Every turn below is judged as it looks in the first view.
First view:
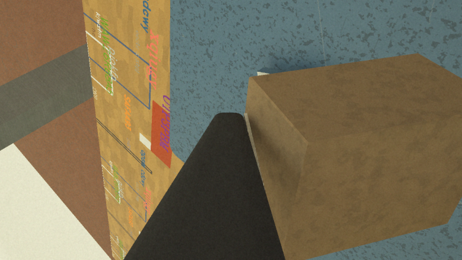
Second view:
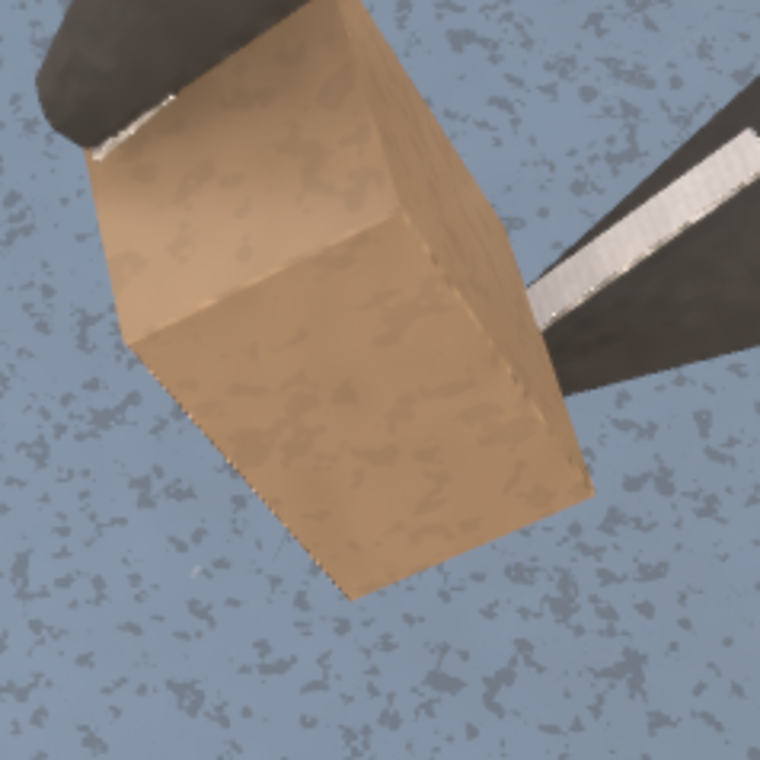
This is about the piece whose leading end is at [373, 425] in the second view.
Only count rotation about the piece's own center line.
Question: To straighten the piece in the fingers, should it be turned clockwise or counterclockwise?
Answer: Clockwise
